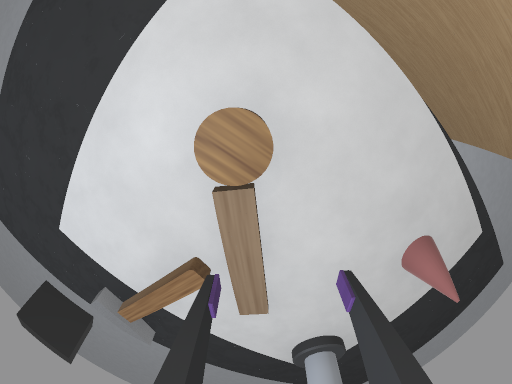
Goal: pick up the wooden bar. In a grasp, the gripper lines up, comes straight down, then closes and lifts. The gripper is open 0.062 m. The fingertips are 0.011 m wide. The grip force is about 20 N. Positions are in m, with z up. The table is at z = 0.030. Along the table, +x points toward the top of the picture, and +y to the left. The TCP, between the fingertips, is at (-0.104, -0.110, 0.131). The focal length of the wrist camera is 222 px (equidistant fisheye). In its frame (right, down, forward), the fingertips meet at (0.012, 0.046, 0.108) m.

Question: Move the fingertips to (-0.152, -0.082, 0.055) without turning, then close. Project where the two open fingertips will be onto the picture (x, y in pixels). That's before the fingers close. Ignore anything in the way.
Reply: (207, 260) and (274, 260)

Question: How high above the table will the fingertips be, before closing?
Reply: 0.025 m

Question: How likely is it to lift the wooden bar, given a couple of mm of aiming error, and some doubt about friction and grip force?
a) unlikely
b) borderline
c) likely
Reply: a

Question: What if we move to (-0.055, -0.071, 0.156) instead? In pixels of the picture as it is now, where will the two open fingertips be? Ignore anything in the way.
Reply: (101, 218) and (271, 221)

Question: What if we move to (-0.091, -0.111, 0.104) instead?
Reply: (226, 233) and (329, 231)

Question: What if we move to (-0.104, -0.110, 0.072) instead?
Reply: (231, 225) and (314, 224)

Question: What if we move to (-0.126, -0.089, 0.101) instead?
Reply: (199, 272) and (289, 273)
